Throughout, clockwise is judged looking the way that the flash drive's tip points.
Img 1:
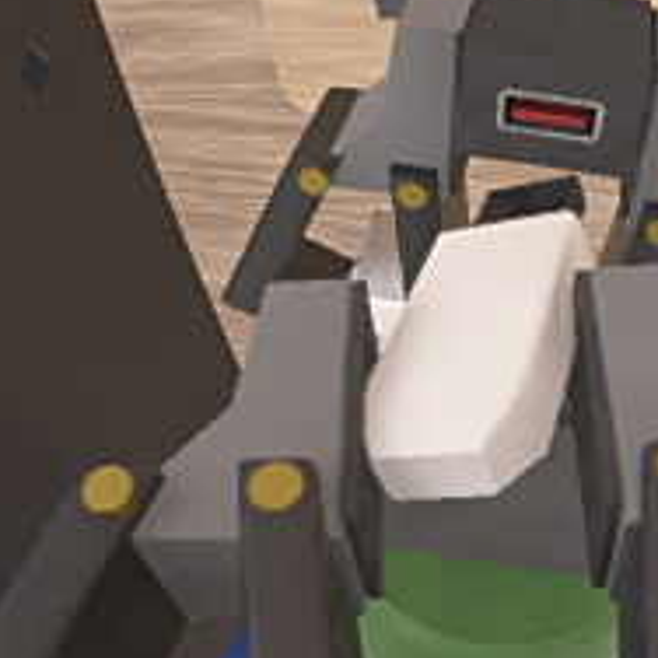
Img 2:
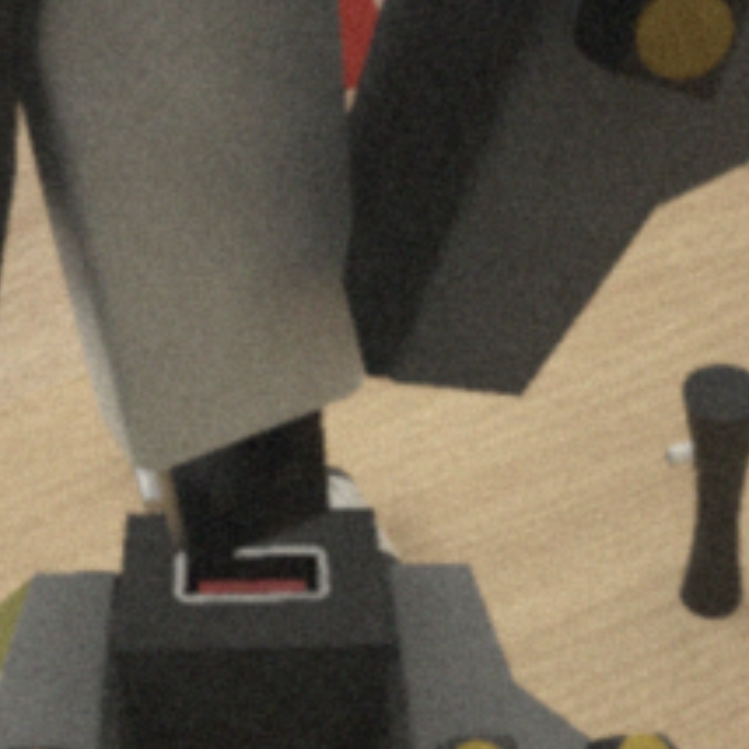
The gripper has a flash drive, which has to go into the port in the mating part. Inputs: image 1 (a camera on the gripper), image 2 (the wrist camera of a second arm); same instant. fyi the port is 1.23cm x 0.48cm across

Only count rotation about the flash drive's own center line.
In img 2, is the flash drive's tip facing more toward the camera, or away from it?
Away
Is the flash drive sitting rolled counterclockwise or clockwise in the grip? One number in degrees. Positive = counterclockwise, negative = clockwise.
18.9
